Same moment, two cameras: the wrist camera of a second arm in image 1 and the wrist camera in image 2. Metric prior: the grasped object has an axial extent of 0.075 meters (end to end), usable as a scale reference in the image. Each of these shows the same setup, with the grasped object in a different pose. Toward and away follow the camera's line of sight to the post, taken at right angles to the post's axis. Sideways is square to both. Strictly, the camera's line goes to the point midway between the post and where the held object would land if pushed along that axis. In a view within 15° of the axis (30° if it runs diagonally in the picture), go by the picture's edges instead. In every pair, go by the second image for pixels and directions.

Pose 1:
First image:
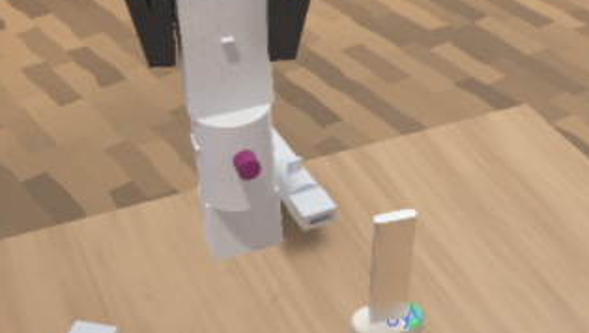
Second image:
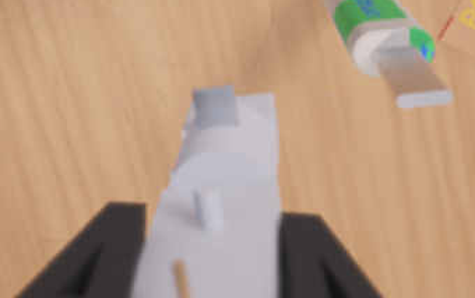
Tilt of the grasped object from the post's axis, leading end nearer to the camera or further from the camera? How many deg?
1 degree further
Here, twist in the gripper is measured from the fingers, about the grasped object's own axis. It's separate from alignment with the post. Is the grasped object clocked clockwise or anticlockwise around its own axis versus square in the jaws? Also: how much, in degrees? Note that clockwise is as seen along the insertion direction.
12 degrees anticlockwise
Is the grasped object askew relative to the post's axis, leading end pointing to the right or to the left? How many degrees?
3 degrees right
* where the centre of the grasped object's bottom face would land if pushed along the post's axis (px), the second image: (234, 116)
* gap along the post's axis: 0.5 mm

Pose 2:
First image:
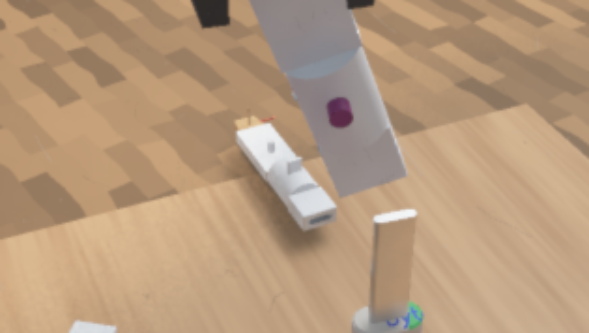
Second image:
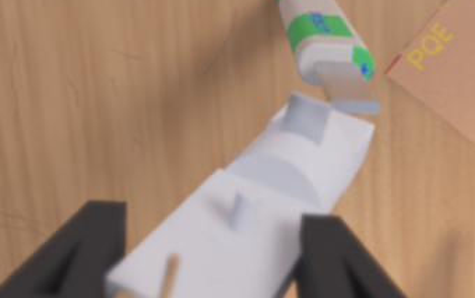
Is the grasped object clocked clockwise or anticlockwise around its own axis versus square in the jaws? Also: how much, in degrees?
10 degrees clockwise
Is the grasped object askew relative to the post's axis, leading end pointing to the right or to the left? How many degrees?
19 degrees right
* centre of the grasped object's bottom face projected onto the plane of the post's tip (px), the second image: (320, 107)
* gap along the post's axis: 12.3 mm

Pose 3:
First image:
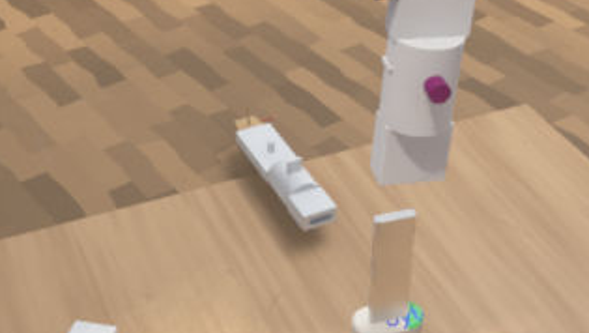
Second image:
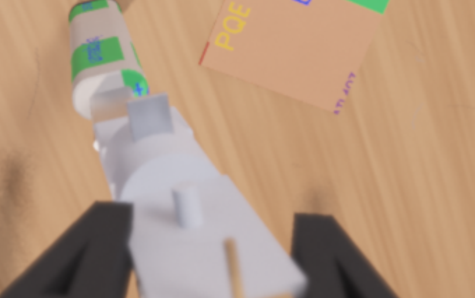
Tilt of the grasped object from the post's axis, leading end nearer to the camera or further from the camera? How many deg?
1 degree further
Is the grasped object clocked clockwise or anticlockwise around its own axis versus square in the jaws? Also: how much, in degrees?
12 degrees anticlockwise
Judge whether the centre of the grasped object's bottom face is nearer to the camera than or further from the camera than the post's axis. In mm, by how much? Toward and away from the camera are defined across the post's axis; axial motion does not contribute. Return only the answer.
3.1 mm nearer
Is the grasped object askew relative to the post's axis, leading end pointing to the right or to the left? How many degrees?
4 degrees left
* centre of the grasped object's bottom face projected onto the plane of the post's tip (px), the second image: (134, 120)
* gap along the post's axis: 8.3 mm

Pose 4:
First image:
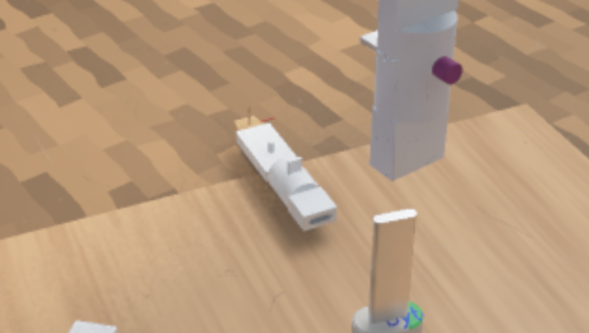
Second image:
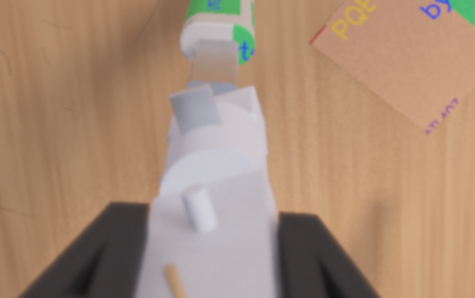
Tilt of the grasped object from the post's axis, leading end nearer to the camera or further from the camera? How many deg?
1 degree further
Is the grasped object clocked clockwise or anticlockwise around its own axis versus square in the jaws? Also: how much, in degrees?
20 degrees anticlockwise
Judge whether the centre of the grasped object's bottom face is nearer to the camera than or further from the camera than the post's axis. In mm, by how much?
0.0 mm
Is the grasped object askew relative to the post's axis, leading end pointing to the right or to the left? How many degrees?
0 degrees
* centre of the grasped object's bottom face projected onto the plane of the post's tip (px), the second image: (221, 89)
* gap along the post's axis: 14.0 mm

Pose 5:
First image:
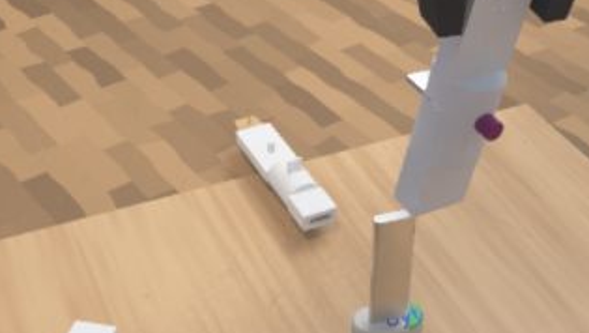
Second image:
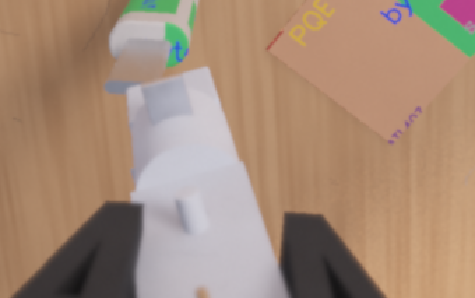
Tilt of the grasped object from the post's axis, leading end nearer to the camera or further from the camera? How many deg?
2 degrees nearer
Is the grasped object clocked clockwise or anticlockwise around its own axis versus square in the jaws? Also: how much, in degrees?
17 degrees anticlockwise
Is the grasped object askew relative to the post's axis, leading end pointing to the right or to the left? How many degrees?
10 degrees left
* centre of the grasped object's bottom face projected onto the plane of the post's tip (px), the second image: (173, 91)
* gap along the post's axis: 2.8 mm
